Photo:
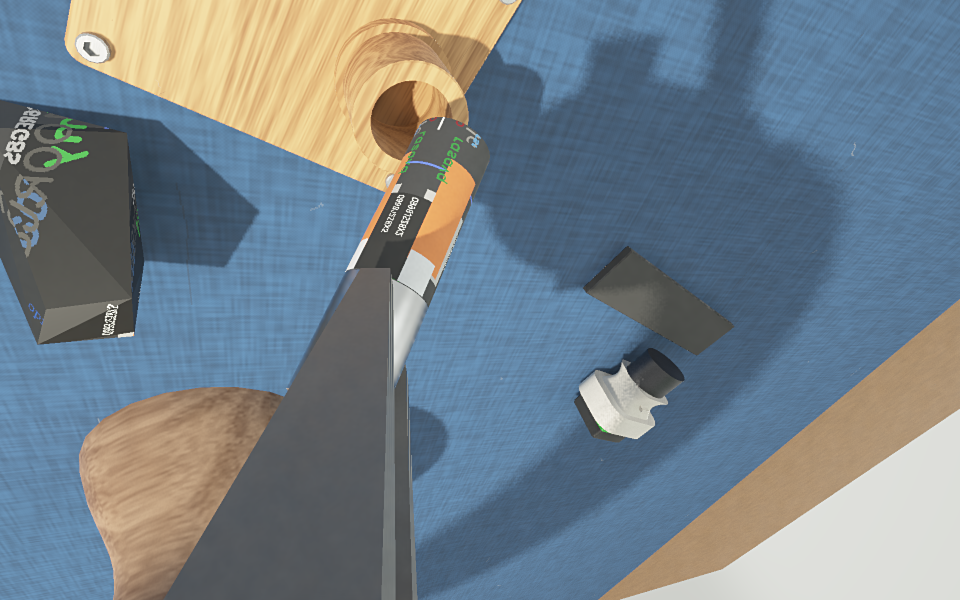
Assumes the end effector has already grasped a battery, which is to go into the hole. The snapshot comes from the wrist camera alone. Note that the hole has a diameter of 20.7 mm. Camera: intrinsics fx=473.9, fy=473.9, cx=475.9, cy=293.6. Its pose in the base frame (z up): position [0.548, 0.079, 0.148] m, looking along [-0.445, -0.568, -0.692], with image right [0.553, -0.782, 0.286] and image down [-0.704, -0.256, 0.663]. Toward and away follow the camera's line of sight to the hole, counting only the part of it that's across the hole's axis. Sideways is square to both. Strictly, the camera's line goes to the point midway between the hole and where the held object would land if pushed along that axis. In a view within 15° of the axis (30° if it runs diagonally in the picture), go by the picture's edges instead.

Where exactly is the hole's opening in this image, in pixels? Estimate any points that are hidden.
[412, 123]
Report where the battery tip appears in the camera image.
[453, 145]
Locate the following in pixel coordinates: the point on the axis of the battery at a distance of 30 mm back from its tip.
[405, 251]
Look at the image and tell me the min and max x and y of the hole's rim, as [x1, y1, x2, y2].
[370, 80, 452, 161]
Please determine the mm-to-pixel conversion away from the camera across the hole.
3.9
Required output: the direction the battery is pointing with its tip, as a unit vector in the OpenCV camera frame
[0.33, -0.87, 0.37]
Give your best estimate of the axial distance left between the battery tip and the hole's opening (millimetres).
12.8 mm
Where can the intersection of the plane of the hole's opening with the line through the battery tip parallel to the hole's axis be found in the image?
[441, 123]
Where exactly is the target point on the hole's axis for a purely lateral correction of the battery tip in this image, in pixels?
[423, 146]
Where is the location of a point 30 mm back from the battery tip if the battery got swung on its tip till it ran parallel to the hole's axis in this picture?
[493, 215]
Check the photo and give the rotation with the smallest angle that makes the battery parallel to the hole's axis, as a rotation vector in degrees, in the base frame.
[15, 39, 0]
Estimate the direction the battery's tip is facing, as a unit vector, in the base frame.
[0.63, -0.25, -0.74]
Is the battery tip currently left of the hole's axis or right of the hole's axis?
Right
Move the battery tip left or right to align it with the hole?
Left
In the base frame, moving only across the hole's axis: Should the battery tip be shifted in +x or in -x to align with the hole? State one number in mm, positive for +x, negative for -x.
-3.5
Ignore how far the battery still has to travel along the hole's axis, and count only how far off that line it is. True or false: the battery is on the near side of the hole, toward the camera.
False
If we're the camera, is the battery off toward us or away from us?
away from us
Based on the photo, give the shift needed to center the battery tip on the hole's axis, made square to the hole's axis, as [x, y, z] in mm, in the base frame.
[-3.5, 6.5, 0.0]
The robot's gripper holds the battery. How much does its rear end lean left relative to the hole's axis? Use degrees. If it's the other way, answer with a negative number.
41
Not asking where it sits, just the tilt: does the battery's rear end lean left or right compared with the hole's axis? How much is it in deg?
Left, 41°
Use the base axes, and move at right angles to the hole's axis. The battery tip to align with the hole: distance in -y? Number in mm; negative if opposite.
-6.5
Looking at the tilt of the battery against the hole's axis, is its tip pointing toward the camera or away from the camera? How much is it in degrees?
Toward, 10°
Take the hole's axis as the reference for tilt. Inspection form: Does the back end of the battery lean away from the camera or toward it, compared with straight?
The back end leans 10° away from the camera.
